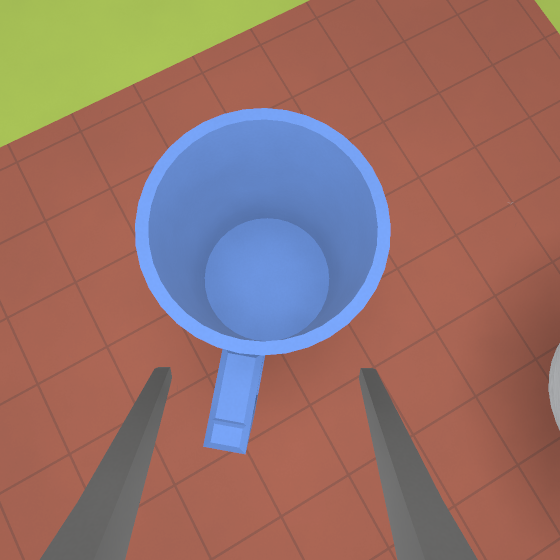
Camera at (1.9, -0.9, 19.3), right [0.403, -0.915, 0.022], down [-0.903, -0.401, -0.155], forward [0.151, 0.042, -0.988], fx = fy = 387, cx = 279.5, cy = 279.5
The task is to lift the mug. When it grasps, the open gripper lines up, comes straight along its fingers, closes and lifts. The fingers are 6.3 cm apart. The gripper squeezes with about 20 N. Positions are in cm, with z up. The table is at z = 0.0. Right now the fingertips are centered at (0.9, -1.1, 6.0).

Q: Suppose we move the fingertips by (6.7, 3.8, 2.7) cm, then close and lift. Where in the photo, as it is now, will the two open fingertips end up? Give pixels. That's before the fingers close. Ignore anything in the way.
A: (131, 109) and (345, 113)

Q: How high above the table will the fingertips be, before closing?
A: 8.7 cm

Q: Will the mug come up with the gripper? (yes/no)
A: no
